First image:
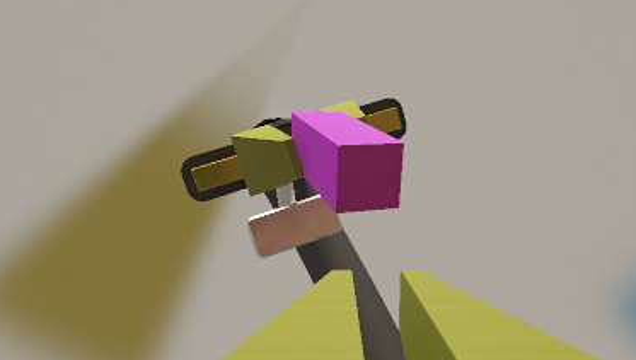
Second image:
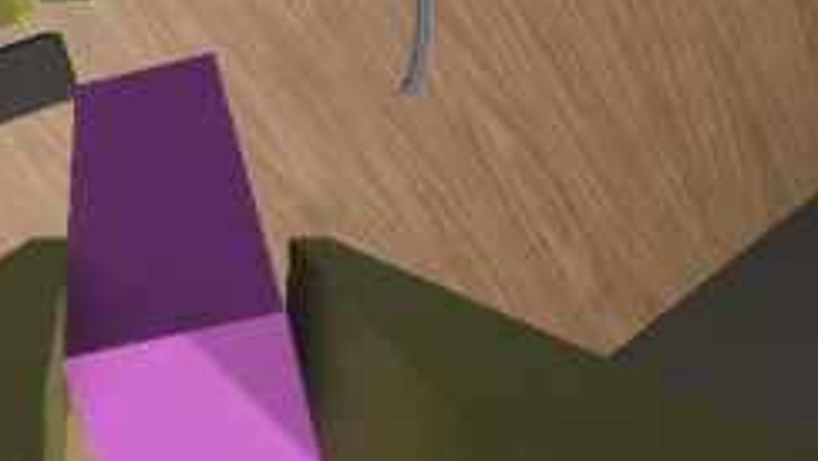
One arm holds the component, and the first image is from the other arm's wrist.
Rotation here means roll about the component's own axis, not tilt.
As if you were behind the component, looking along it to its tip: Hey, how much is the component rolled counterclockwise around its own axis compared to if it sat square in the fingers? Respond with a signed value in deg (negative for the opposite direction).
15

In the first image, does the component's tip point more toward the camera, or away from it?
Toward

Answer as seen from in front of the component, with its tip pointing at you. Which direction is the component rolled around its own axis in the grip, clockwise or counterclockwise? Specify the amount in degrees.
15 deg clockwise
